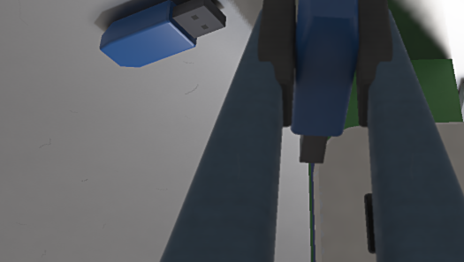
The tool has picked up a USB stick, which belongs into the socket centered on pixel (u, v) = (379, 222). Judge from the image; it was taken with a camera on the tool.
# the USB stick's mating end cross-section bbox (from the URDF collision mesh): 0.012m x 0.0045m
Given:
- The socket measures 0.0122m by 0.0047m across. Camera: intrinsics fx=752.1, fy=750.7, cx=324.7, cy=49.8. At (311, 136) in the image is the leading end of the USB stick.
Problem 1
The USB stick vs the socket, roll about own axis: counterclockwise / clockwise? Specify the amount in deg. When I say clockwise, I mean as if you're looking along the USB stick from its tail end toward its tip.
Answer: Clockwise, 2 degrees
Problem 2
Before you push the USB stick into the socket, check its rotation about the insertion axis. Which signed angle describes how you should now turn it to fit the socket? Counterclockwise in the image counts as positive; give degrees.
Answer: +2°
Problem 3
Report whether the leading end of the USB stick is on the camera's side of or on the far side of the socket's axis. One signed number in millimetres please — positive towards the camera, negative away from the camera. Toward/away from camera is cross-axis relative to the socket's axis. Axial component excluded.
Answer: -7
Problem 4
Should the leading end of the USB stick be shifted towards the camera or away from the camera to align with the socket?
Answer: Towards
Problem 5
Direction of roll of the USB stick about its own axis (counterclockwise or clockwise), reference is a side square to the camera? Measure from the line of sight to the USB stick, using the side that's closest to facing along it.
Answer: Counterclockwise
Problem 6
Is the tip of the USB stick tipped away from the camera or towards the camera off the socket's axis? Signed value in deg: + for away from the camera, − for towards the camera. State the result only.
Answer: -1
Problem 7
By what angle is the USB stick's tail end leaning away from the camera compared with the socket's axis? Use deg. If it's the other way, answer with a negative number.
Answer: +1
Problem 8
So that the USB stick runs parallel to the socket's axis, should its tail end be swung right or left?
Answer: Left
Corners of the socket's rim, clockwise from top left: (366, 195), (388, 194), (394, 250), (370, 251)
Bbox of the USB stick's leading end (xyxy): [299, 109, 323, 164]
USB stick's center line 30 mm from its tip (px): (326, 34)
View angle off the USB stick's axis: 33 degrees
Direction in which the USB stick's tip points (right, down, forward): [-0.09, 0.63, 0.77]
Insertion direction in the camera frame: [0.00, 0.62, 0.79]
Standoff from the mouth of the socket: 20 mm
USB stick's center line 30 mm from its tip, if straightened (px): (309, 36)
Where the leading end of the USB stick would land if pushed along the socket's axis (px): (313, 186)
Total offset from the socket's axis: 16 mm
